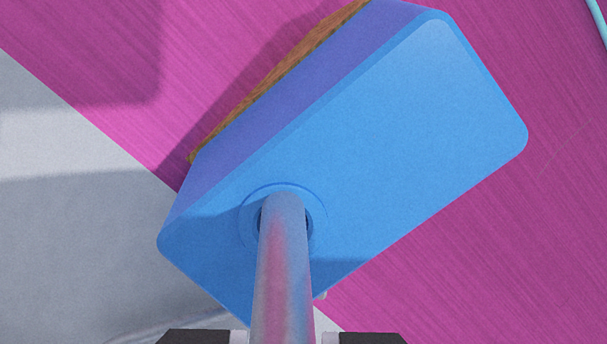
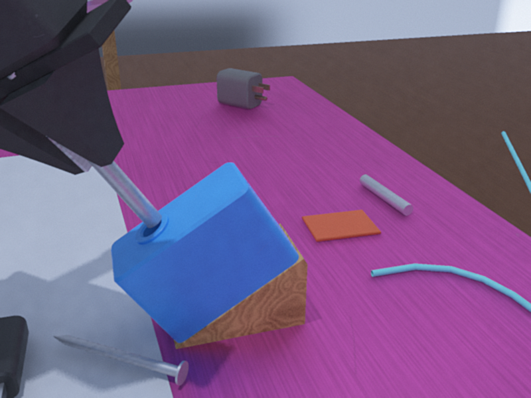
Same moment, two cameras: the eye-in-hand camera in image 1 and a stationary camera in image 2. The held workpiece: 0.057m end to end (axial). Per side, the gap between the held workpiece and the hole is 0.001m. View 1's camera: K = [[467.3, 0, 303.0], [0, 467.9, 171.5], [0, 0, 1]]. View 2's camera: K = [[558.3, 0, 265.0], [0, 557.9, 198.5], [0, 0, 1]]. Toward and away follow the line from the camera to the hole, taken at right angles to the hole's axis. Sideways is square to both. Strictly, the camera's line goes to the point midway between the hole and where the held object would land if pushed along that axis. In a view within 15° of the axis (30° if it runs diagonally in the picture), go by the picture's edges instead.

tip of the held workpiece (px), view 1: x=283, y=210
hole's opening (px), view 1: x=282, y=226
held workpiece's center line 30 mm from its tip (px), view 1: x=282, y=309
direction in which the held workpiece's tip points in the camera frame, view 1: [-0.04, -0.39, 0.92]
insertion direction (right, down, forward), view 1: [-0.04, -0.39, 0.92]
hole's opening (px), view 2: x=150, y=227
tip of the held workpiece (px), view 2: x=154, y=221
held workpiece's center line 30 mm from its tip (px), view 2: x=114, y=176
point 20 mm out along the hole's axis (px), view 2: x=124, y=198
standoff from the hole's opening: 0 mm
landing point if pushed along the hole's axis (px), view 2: x=154, y=221
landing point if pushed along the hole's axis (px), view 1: x=283, y=209

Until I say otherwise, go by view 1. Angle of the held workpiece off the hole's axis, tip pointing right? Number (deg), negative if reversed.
0

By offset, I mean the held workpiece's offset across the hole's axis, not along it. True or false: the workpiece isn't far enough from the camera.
True

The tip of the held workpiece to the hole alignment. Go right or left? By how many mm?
0 mm

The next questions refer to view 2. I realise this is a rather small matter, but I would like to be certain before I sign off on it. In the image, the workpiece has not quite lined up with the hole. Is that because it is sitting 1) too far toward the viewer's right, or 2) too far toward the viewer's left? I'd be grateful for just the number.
1

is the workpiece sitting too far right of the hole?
yes
